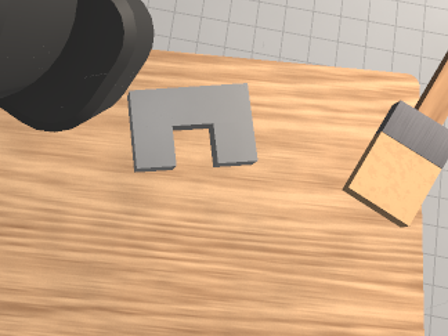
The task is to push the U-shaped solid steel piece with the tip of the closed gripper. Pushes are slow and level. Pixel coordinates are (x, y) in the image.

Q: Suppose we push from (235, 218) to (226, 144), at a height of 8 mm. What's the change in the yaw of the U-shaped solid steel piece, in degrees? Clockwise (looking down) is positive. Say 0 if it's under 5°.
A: -20
